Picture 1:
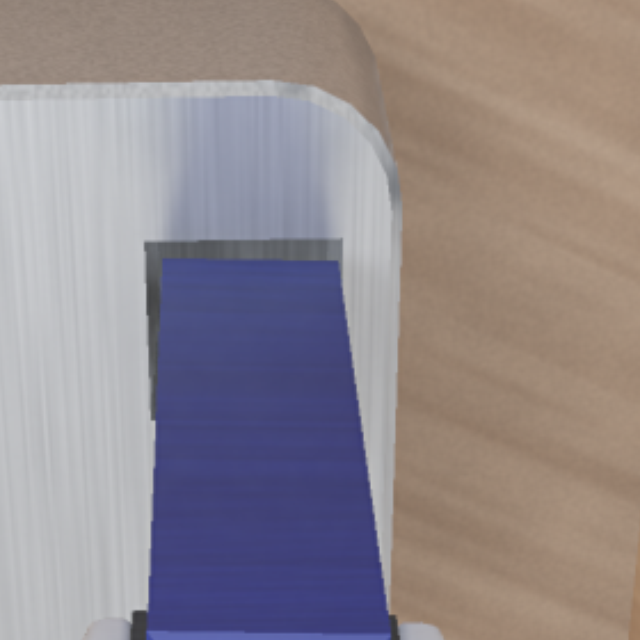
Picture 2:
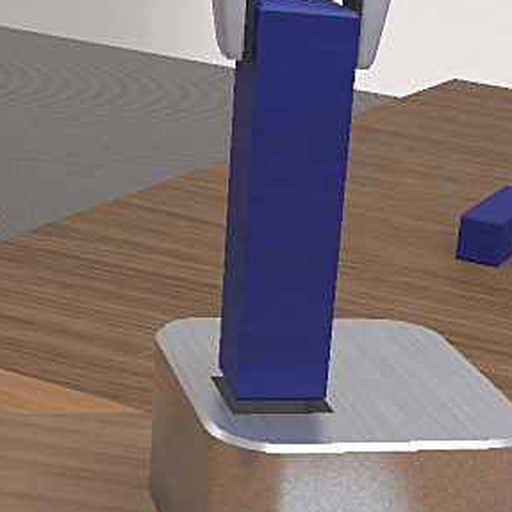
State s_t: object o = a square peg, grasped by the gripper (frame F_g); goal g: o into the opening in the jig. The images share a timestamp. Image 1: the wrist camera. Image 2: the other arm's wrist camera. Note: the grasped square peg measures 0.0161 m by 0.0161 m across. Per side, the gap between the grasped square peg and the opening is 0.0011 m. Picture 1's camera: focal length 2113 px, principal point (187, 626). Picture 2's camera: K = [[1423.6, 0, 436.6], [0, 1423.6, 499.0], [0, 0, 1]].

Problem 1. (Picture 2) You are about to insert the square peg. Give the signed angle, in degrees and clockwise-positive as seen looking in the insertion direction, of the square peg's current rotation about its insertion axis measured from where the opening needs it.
+2.1°
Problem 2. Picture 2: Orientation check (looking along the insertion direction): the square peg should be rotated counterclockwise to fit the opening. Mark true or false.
True
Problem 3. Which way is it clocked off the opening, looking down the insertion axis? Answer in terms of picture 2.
Clockwise
